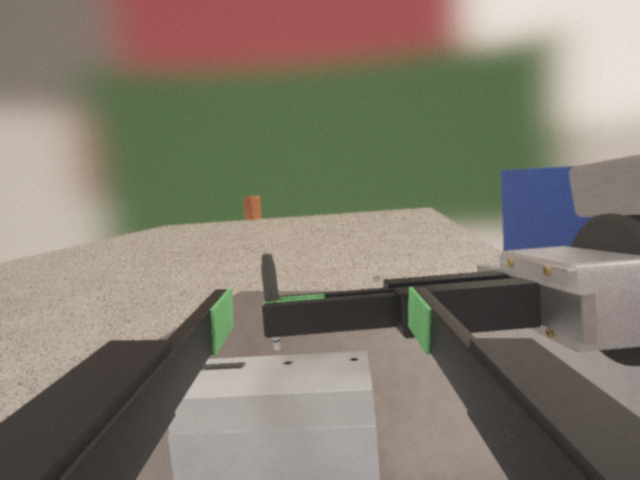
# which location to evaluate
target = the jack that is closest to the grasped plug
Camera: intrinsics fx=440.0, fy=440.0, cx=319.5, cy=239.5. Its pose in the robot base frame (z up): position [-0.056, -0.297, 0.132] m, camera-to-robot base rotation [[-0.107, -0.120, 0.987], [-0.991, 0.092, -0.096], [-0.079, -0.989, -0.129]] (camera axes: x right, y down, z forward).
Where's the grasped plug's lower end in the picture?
(277, 349)
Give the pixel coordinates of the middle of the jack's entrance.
(287, 362)
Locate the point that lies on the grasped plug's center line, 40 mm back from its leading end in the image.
(268, 269)
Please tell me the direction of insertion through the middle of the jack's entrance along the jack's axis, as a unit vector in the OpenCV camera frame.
[0.08, 0.99, 0.13]
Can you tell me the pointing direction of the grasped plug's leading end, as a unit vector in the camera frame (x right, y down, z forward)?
[0.09, 0.98, 0.20]
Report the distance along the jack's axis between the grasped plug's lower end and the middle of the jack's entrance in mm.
7 mm
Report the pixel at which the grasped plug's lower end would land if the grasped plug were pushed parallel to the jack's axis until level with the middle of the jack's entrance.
(278, 363)
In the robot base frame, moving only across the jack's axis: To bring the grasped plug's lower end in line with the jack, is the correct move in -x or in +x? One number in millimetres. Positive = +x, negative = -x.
0
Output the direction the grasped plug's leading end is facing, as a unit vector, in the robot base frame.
[0.07, -0.01, -1.00]
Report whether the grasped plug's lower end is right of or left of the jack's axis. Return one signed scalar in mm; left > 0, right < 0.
4
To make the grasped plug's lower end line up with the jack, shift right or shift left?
right
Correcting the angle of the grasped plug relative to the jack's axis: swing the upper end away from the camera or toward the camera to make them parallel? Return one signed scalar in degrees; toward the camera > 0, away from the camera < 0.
-3.9
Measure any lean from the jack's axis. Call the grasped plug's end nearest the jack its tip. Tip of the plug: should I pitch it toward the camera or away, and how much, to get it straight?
Toward, 3.9°
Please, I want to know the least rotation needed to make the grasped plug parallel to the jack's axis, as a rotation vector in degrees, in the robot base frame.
[1, 4, 0]
